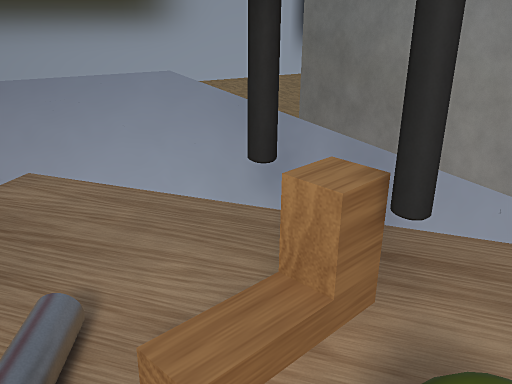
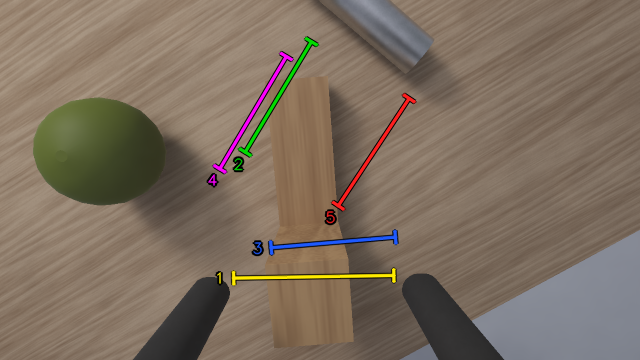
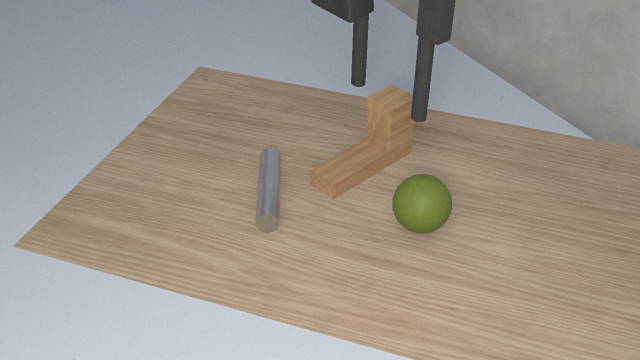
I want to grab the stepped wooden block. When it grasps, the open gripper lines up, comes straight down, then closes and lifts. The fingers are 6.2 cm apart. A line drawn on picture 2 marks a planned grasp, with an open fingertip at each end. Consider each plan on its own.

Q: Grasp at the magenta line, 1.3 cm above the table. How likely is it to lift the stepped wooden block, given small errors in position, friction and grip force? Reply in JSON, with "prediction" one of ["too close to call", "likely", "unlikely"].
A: {"prediction": "unlikely"}

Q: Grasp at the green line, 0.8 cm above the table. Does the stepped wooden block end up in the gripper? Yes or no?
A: No

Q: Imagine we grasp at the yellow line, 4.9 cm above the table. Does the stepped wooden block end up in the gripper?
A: Yes

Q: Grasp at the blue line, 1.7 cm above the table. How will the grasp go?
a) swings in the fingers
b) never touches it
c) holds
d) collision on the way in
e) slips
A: c
